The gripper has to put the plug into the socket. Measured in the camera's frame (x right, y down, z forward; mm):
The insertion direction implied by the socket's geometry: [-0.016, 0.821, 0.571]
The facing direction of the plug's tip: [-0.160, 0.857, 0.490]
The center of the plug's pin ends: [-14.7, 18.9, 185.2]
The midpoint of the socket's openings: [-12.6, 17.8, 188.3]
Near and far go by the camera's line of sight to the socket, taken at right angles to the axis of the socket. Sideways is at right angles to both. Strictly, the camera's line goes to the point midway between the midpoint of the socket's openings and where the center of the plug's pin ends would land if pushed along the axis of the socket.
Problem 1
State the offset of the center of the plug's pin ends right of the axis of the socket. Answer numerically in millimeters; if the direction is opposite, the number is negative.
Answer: -2.3

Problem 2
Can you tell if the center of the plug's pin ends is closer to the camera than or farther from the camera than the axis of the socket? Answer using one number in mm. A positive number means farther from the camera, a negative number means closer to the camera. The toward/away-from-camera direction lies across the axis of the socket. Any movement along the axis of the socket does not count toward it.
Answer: -2.9

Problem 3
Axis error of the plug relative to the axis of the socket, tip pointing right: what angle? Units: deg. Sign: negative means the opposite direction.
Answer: -9

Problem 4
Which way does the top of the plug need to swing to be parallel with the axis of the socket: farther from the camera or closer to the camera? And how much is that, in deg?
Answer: 4 degrees closer
